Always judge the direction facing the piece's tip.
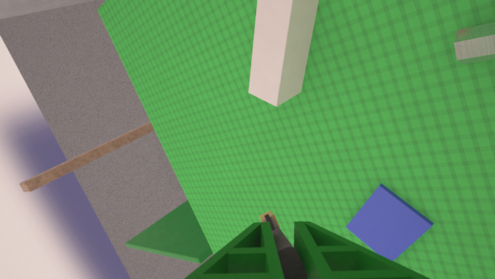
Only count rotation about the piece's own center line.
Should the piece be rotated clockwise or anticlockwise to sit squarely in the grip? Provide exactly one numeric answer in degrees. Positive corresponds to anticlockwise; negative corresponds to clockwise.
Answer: +24.5

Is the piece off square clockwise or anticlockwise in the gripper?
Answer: clockwise
